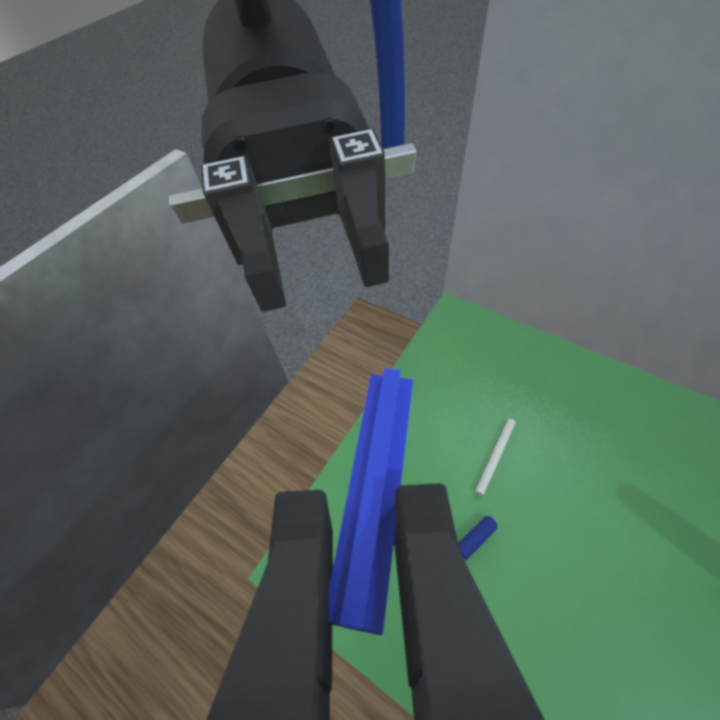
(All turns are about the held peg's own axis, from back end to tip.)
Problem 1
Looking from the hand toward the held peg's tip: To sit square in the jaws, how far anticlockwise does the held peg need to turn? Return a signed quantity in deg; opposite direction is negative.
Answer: -1
